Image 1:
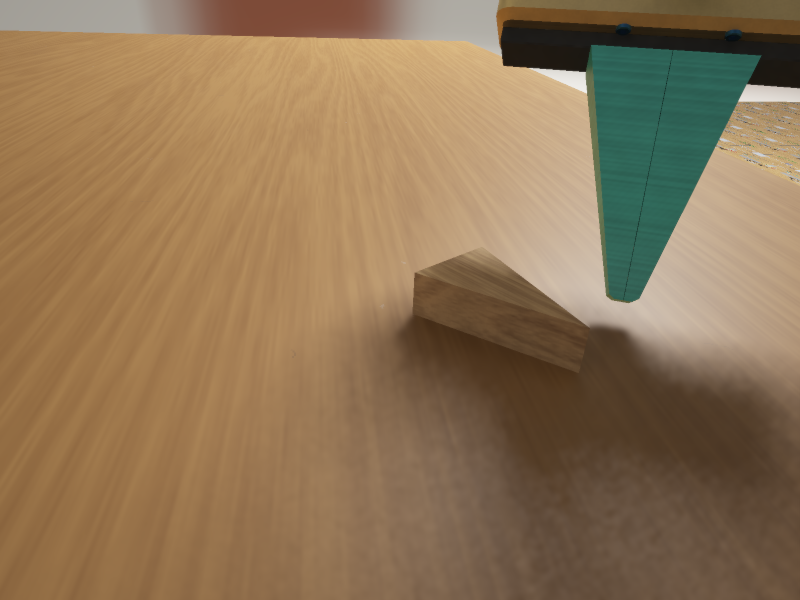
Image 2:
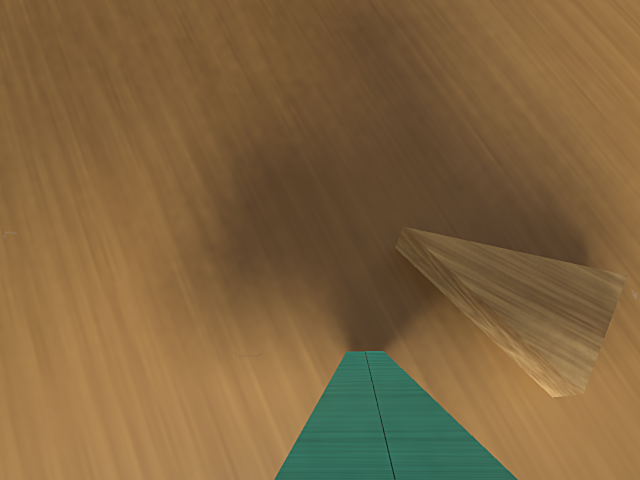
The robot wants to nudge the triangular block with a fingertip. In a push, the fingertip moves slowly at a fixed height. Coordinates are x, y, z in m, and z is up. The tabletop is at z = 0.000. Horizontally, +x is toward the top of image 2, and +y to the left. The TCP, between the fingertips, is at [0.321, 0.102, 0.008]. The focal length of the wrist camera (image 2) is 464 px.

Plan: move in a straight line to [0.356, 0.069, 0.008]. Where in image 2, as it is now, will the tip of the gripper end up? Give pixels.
[475, 240]

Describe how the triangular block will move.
It slides, and turns clockwise by about 40° (seen from above).
